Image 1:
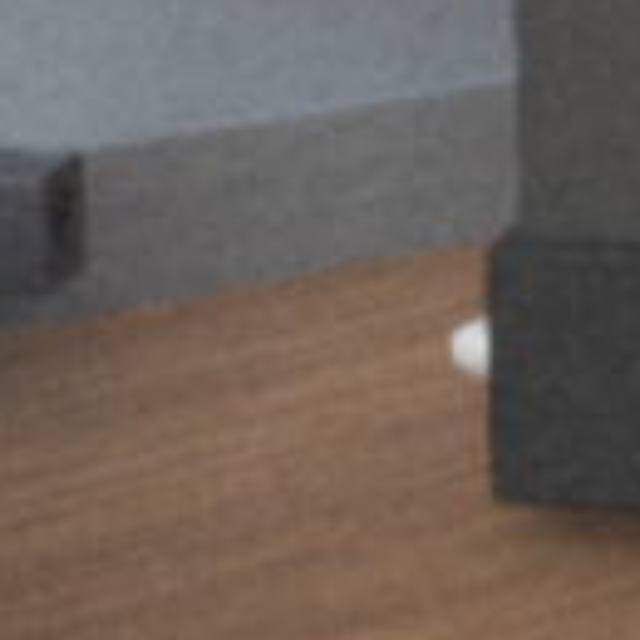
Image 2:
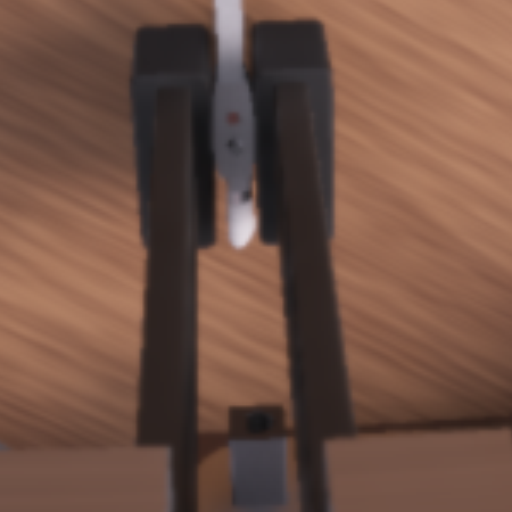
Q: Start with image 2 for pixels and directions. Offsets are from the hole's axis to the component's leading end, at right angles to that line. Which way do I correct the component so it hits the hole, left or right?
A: right

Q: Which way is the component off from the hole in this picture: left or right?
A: left

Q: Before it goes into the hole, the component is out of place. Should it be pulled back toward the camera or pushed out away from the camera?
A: Pulled back

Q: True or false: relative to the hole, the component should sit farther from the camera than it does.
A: False

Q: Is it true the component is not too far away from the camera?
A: No
